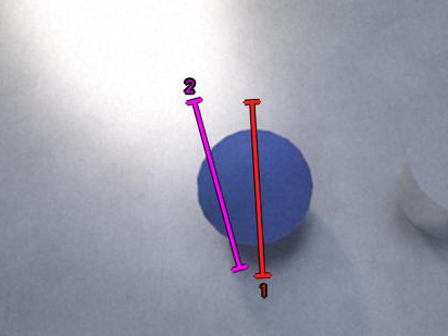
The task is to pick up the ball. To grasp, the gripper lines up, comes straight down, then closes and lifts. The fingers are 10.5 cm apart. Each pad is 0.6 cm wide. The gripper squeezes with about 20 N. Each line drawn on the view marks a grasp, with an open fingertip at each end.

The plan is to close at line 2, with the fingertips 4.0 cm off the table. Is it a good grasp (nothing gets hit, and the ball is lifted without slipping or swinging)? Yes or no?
No
